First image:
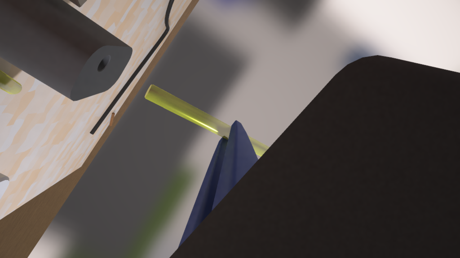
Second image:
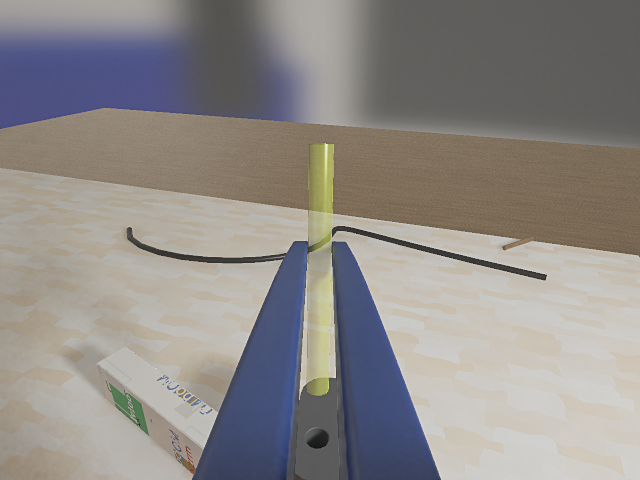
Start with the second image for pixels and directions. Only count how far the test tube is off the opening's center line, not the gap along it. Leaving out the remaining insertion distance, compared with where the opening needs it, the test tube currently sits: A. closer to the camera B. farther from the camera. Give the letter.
B
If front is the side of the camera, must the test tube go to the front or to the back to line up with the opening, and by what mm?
To the front, 1.6 mm.
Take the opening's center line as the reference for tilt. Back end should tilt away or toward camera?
toward
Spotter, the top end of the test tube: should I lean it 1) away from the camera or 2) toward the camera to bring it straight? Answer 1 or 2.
2
